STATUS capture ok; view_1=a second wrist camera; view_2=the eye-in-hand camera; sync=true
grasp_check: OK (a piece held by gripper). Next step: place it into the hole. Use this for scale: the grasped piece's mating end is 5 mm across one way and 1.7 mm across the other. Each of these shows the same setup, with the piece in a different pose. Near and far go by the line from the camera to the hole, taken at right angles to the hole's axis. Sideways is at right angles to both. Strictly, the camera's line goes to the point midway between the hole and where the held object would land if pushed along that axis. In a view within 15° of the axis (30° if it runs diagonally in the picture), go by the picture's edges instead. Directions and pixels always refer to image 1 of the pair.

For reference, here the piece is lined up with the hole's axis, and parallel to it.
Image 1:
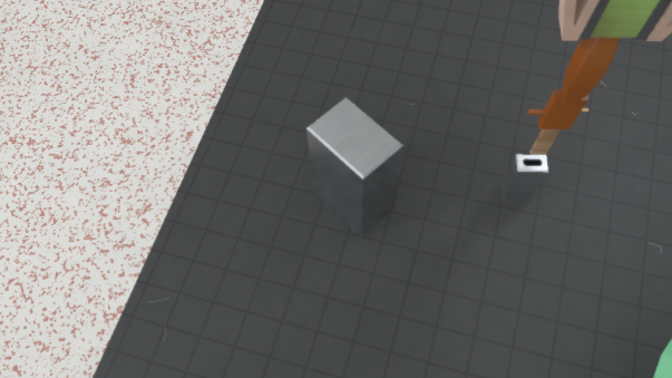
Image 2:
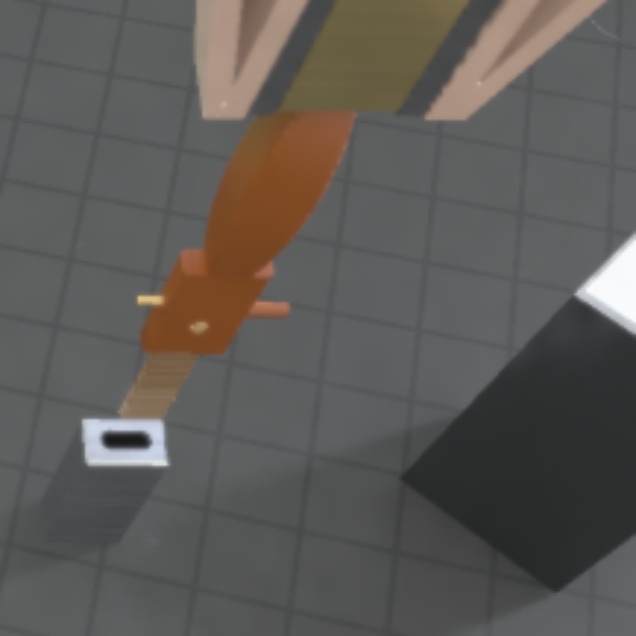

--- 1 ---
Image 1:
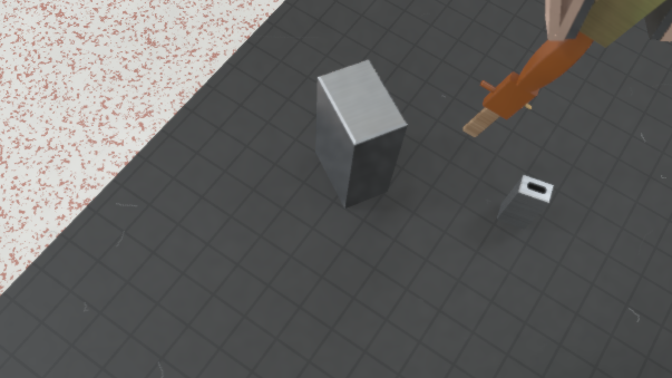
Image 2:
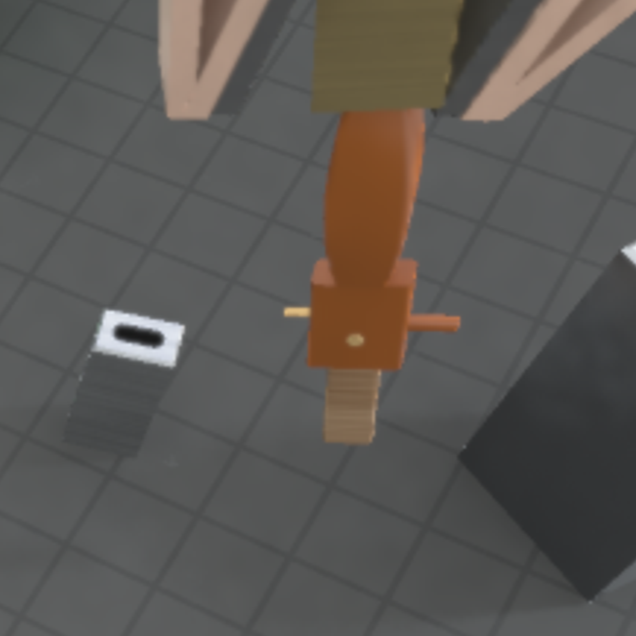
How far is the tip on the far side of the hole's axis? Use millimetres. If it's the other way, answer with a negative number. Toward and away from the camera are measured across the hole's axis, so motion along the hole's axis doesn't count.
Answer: +4
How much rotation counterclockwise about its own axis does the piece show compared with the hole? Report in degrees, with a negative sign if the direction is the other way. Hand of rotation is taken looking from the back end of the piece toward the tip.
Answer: 0
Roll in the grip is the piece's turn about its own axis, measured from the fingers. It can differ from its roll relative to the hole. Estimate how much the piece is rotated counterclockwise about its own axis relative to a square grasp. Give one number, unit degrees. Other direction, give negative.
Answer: -19
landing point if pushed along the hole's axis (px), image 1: [467, 136]
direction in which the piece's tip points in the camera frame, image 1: [-0.30, 0.24, 0.92]
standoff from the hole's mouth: 2 mm

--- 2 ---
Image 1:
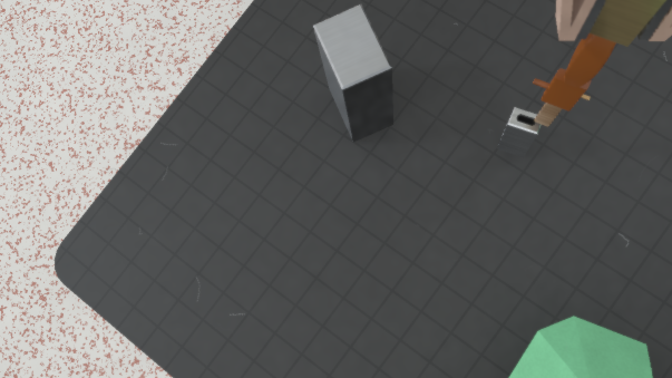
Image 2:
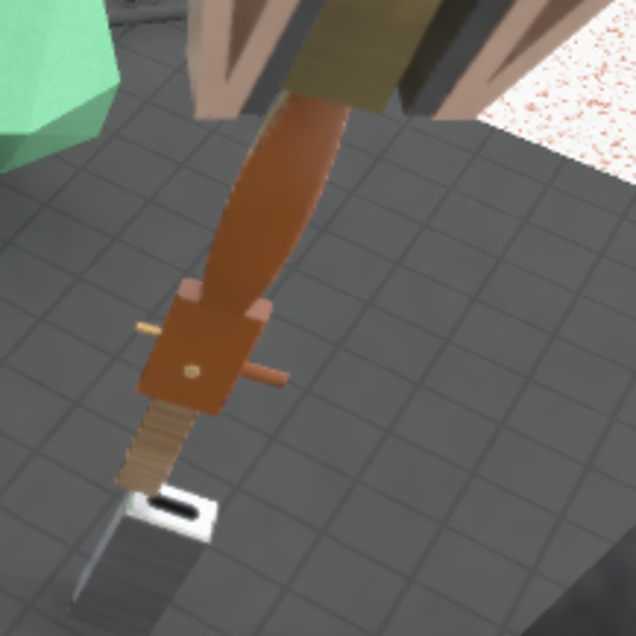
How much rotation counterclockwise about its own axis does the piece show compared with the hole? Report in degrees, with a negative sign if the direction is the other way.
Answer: -2
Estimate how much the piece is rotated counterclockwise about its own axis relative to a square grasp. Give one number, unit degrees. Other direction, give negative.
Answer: -23
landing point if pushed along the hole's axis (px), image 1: [541, 123]
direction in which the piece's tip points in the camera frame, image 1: [0.09, 0.15, 0.98]
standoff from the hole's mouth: 1 mm

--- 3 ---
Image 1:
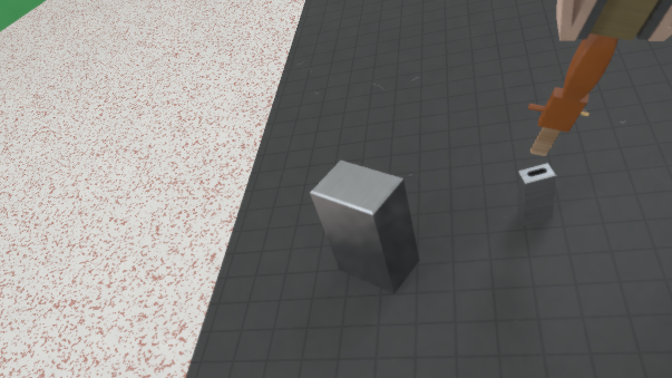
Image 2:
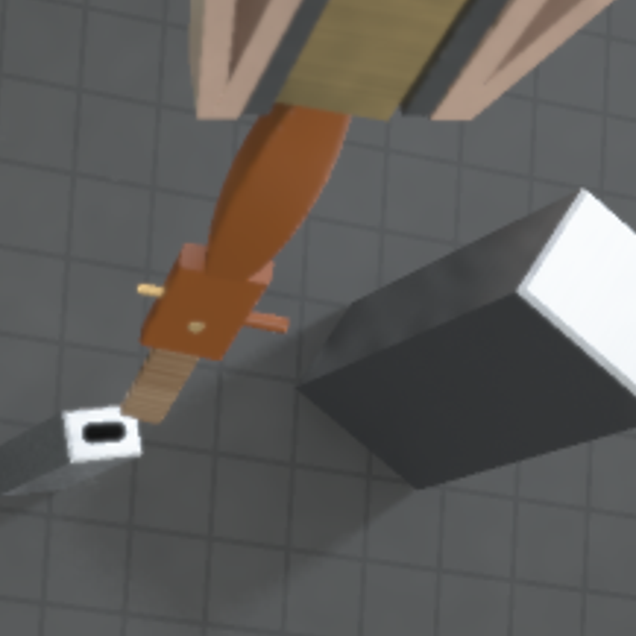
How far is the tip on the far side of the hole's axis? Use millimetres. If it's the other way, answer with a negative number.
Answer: 0
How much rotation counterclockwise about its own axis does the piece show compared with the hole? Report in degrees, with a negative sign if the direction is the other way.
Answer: -25
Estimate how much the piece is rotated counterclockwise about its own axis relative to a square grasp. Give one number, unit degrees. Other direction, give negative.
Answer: -13
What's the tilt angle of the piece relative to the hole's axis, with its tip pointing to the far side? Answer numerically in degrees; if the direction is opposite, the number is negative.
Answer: +15
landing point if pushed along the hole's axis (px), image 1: [537, 172]
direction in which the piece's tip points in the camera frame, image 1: [0.04, 0.36, 0.93]
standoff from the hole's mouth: 8 mm
